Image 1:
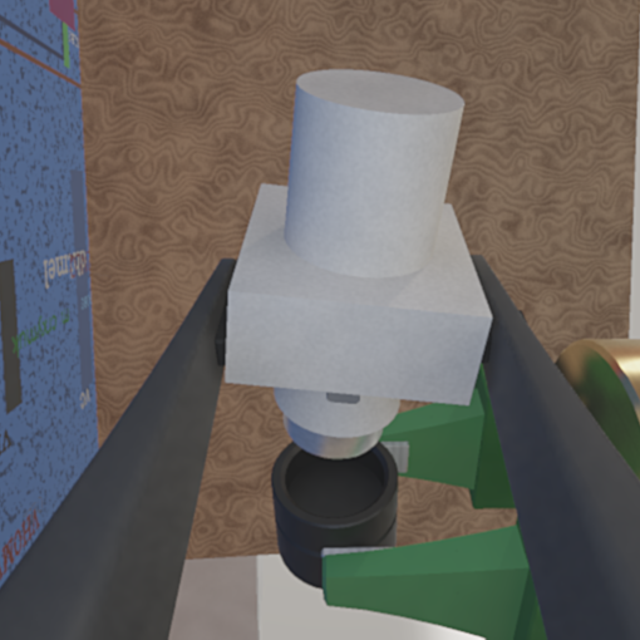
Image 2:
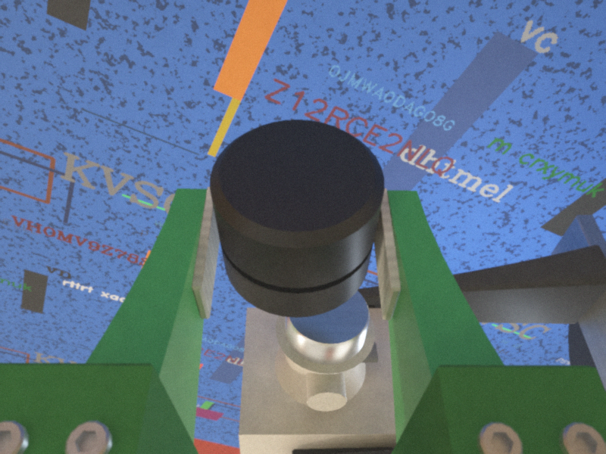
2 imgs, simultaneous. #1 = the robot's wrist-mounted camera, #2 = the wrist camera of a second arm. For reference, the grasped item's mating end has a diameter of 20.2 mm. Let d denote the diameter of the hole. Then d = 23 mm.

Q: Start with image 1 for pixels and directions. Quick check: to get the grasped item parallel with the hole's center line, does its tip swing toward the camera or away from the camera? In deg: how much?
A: 2 deg away
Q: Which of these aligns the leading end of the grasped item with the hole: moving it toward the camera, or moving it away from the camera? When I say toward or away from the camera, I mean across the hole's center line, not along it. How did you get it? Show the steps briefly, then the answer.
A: Image 1: tip at (332,423), hole at (334,472)
Image 2: tip at (328,309), hole at (296,253)
Let g be the gap along the axis, d the offset away from image 1's camera, and s the offset to the right in image 1
s ≈ 0.0 mm
In image 1 it looks 9.5 mm out along the axis: 0.67 g + 0.75 d = 9.5
In image 2 it looks 7.5 mm across the axis (right is positive): -1.0 d - 0.02 s = 7.5
Solving: g = 22.6 mm, d = -7.5 mm
Answer: away
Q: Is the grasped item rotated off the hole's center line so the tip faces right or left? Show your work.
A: Tip at (332,423)
50 mm back along its center line: (365,195)
If it were straight, that would be at (324,197)
The difference has a component of 41.2 px right
At about 6.06 px/mm, that's 41.2 / 6.06 = 6.8 mm
Its tail end leans asin(6.8 / 50) = 8° that way, so its tip points left
Answer: left
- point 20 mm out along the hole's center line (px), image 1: (332,407)
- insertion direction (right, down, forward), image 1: [0.02, 0.86, 0.51]
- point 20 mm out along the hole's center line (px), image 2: (296,303)
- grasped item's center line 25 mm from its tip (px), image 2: (320,364)
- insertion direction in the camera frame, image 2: [0.01, -0.62, -0.79]
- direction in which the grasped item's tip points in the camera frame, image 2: [0.05, -0.72, -0.69]
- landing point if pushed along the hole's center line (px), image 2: (333,254)
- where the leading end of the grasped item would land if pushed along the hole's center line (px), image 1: (335,499)
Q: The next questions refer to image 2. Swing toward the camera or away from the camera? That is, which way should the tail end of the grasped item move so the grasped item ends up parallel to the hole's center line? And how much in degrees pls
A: 8 deg away
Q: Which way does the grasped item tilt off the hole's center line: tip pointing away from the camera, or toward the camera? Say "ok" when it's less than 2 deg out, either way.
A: away
